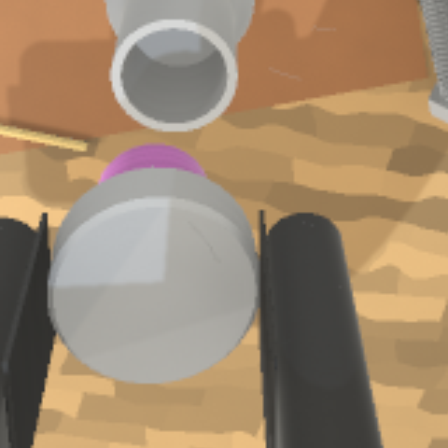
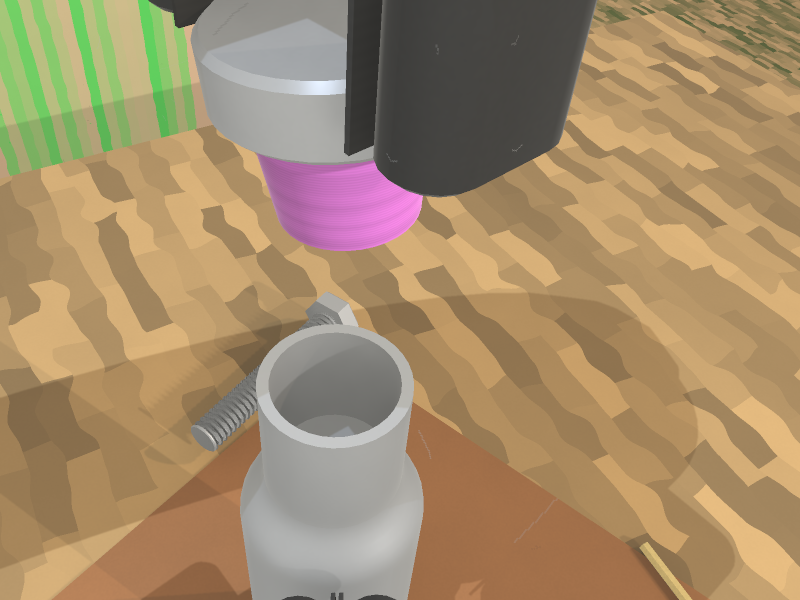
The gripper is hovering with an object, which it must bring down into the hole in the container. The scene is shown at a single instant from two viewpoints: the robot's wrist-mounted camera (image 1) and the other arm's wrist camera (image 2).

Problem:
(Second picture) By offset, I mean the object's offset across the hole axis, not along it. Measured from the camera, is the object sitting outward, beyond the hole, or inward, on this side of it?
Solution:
Inward
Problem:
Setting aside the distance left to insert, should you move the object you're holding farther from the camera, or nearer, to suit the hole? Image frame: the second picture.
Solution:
Farther
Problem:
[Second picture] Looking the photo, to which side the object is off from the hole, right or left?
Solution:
Right
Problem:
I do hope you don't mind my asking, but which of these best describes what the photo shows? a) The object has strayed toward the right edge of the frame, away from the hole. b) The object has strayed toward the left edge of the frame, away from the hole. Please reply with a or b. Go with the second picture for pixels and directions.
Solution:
a
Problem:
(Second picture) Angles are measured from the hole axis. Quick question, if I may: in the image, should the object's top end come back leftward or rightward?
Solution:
It should come back 6° rightward.
